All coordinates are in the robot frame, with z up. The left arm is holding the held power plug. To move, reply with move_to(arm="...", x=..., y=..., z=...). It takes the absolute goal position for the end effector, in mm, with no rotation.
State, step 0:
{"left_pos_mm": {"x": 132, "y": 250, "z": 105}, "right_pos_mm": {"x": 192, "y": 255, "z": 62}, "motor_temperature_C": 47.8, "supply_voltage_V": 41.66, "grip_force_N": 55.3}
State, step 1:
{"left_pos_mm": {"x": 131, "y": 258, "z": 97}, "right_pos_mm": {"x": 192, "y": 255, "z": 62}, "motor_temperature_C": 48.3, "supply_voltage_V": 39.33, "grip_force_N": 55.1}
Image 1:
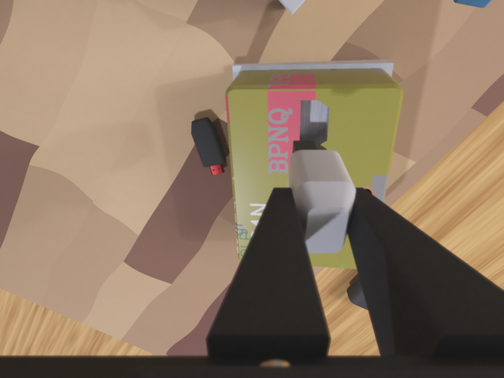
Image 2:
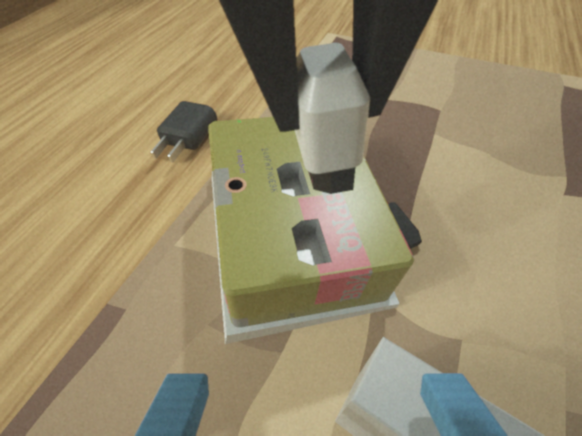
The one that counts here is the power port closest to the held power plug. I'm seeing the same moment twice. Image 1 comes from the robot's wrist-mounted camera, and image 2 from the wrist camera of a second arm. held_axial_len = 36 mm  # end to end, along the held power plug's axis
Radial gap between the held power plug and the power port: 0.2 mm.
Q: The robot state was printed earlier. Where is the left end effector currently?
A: {"x": 131, "y": 258, "z": 97}
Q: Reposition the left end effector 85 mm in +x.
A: move_to(arm="left", x=216, y=258, z=97)
